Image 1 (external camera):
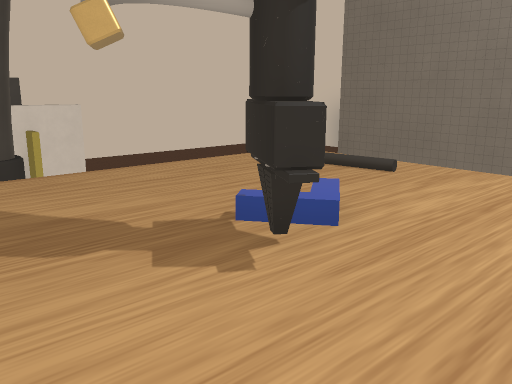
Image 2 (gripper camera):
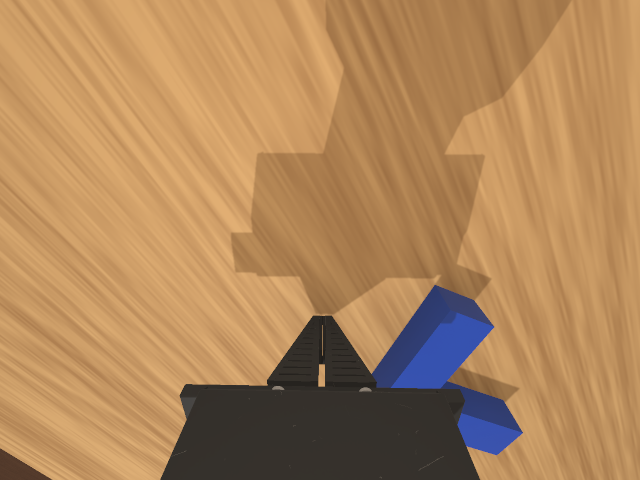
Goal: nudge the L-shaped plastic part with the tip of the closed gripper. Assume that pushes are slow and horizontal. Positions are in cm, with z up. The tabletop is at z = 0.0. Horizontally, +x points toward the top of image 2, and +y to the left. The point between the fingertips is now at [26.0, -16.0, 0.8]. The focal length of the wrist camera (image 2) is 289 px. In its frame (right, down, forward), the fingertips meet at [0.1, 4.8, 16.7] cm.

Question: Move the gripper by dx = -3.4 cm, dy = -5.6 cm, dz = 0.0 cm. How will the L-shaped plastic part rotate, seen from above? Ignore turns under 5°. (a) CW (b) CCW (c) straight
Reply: c
